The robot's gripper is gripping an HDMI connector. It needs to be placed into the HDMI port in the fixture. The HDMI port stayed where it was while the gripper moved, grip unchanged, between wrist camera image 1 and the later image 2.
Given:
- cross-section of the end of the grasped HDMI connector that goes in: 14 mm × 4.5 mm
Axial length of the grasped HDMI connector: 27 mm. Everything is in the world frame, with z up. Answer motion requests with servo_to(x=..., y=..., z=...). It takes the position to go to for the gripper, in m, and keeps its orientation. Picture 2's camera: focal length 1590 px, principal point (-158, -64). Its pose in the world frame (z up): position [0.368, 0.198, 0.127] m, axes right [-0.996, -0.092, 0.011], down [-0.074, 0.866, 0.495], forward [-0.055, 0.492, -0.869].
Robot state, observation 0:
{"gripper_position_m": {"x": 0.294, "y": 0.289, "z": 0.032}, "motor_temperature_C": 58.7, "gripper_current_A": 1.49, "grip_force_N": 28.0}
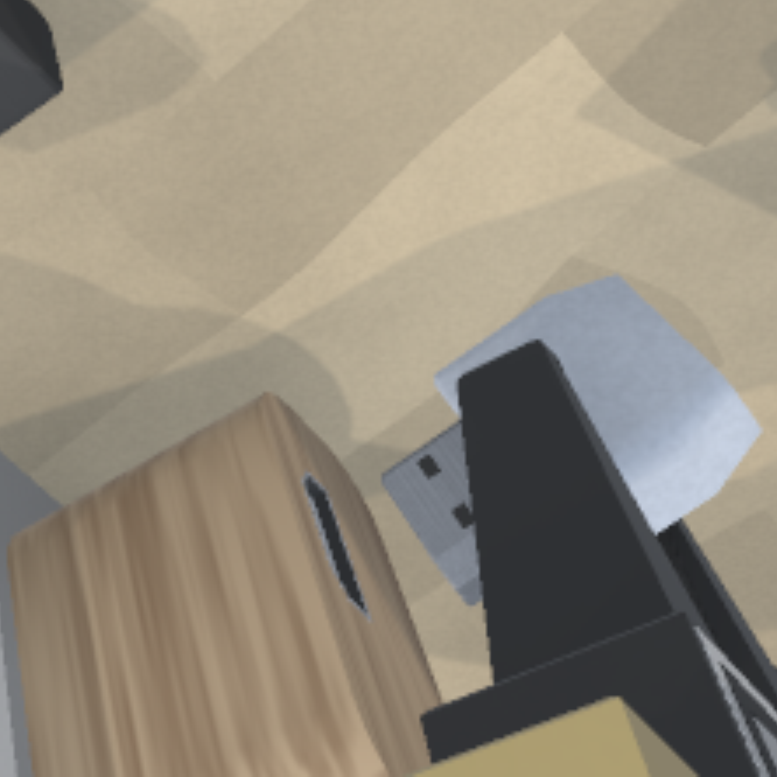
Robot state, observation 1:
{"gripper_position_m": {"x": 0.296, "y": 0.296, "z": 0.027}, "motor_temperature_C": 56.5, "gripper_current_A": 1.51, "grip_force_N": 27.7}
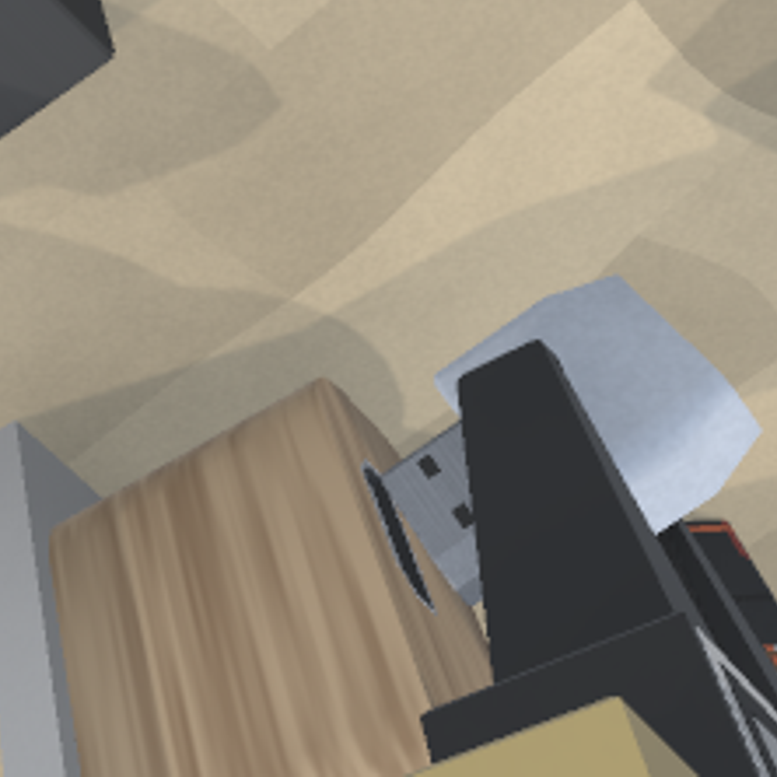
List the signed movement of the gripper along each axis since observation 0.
{"x": 0.002, "y": 0.007, "z": -0.005}
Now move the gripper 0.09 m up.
servo_to(x=0.296, y=0.296, z=0.117)
